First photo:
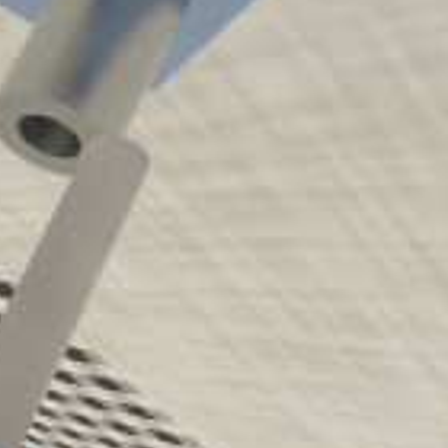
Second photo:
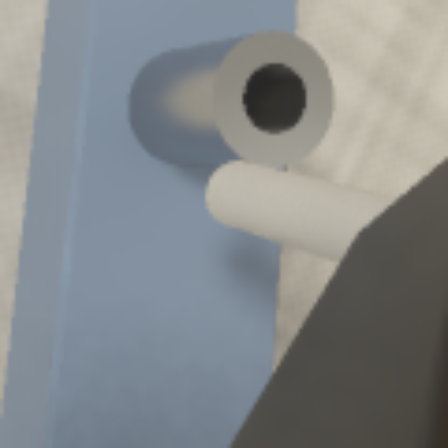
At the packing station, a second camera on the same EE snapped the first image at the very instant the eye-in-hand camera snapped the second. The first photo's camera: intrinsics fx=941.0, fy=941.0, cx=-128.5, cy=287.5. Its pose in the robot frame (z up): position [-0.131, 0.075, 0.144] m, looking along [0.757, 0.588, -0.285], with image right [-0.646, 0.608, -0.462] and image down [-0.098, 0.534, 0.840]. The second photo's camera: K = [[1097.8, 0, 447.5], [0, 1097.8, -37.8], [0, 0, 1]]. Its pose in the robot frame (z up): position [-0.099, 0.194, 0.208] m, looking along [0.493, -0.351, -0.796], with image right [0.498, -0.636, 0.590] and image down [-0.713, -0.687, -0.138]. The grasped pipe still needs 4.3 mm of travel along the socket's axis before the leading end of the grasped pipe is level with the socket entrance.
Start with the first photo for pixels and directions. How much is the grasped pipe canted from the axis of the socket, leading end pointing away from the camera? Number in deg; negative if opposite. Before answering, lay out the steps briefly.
Leading end at [119, 156]
30 mm back along its center line: [11, 379]
If it were straight, that would be at [7, 387]
The difference has a component of 7.7 px towards the camera
At about 2.6 px/mm, that's 7.7 / 2.6 = 3.0 mm
Its tail end leans asin(3.0 / 30) = 6° that way, so its leading end points away from the camera
=> 6
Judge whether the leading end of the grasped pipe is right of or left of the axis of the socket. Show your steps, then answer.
Leading end at [119, 156], socket at [48, 136]
Gap along the axis ≈ 4.3 mm
Pushed straight in, it lands at [133, 126]
Its miss has a component of 71.0 px right
Scale that way ≈ 8.41 px/mm
Offset = 71.0 / 8.41 = 8.4 mm
=> right
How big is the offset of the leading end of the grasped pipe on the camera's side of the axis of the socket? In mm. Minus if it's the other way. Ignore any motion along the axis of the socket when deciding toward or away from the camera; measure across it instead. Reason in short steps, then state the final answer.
The first photo: leading end at [119, 156], socket at [48, 136]
The second photo: leading end at [235, 193], socket at [275, 98]
Let g be the gap along the axis, d the offset away from the first photo's camera, and s the offset to the right in the first photo
s ≈ 8.4 mm
In the first photo it looks -1.4 mm out along the axis: 0.87 g + 0.49 d - 0.02 s = -1.4
In the second photo it looks 10.5 mm across the axis (down is positive): -1.0 d + 0.03 s = 10.5
Solving: g = 4.4 mm, d = -10.2 mm
=> 10.2
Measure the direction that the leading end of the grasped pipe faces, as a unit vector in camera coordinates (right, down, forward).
[0.46, -0.80, 0.38]
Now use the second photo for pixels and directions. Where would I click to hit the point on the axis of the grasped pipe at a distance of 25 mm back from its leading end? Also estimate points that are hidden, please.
[349, 225]
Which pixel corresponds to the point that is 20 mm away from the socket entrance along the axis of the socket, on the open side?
[360, 91]
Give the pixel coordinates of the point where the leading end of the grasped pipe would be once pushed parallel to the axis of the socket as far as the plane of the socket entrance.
[219, 192]
